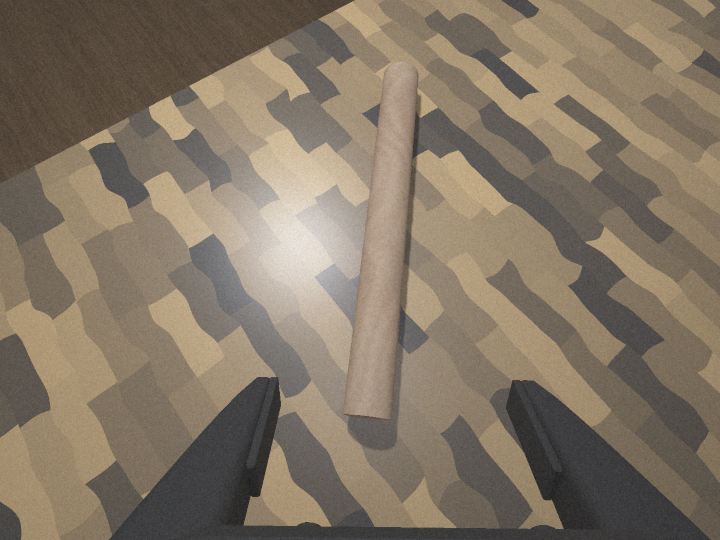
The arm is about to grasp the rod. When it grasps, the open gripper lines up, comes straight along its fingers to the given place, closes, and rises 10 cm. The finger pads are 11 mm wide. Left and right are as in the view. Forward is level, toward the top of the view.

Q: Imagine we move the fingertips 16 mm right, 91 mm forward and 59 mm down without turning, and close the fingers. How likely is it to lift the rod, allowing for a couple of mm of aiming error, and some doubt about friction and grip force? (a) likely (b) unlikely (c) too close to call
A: b

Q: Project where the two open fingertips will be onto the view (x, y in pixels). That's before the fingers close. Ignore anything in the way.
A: (345, 214) and (474, 215)

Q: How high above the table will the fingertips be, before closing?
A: 21 mm

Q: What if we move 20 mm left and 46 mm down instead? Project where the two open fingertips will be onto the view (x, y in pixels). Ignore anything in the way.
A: (248, 403) and (415, 405)

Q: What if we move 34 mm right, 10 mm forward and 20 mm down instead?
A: (393, 365) and (585, 367)

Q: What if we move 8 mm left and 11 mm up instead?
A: (239, 385) and (490, 388)

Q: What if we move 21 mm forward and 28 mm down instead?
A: (297, 339) and (474, 341)

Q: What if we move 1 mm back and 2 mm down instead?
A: (281, 395) and (506, 397)

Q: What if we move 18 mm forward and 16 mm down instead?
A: (292, 340) and (484, 342)
